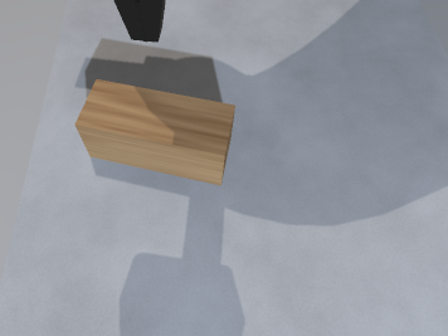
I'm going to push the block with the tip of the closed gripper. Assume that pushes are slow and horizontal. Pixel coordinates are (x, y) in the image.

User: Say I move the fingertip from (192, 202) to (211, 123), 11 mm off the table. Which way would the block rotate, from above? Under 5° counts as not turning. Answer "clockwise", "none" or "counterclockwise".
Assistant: counterclockwise

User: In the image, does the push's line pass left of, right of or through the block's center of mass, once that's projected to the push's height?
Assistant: Right of it

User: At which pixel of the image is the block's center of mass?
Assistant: (158, 132)

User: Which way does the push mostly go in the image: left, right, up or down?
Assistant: up
